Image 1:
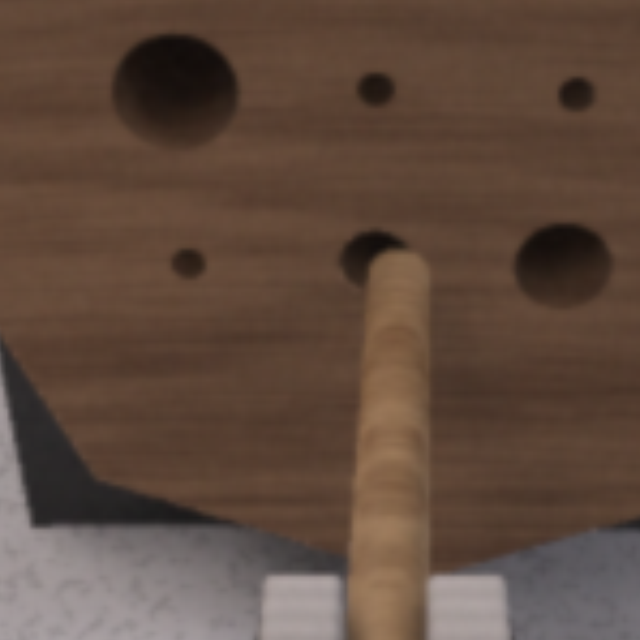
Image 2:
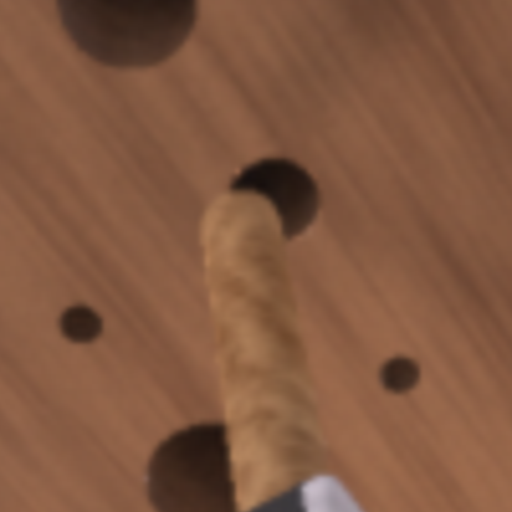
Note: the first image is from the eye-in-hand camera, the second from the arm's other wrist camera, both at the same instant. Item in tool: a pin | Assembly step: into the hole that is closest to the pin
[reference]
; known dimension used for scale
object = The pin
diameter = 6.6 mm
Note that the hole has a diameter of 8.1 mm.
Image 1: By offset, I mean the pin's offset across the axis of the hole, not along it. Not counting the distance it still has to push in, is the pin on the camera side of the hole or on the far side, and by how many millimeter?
On the camera side, 1.9 mm.

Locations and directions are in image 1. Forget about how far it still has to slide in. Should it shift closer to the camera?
No

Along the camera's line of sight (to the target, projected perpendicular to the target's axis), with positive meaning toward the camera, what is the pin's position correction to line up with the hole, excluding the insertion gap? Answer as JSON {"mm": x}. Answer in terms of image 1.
{"mm": -1.9}

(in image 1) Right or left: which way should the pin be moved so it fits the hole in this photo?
left

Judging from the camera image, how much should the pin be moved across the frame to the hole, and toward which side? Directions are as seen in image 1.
2.6 mm toward the left

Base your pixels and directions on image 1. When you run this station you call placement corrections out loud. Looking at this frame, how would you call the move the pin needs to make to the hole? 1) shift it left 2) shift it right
1

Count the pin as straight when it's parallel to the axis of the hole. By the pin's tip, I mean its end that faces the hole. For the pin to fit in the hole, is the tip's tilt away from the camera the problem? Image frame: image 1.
No
